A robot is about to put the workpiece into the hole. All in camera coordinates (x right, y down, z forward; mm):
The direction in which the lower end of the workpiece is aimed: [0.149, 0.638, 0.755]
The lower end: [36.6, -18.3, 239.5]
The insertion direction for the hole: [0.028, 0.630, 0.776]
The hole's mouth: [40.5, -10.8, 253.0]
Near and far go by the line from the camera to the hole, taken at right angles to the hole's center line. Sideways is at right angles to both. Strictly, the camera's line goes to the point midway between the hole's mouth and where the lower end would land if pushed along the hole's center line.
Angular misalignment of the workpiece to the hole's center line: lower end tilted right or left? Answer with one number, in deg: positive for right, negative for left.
7
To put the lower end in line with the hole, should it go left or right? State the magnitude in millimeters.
right, 2.9 mm
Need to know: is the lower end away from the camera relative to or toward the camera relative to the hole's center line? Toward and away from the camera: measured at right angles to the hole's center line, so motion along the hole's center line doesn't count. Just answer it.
toward
